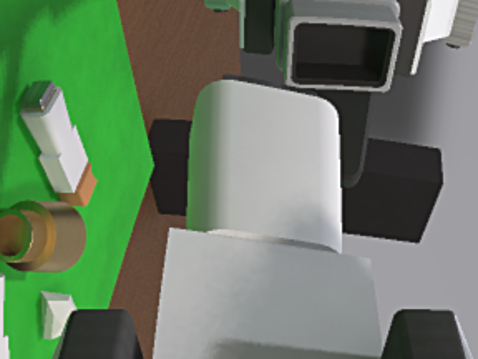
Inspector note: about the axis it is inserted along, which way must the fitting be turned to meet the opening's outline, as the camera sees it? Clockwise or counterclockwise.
counterclockwise
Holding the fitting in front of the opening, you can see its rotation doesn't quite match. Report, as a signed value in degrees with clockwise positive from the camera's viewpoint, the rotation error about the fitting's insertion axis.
+12 degrees
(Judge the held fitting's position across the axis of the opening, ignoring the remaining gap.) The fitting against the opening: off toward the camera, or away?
away
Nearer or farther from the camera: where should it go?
nearer
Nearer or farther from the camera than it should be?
farther
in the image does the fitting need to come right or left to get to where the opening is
right
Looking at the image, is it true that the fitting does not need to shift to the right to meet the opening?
No
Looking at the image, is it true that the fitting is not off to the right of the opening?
Yes
